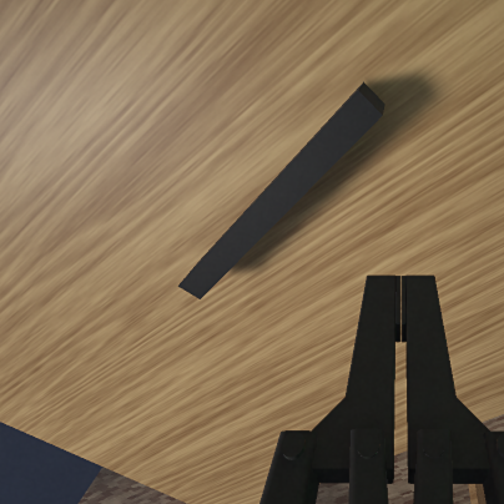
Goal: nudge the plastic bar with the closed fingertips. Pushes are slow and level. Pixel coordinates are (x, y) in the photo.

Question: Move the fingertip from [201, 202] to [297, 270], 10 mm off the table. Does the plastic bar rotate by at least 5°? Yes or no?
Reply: Yes
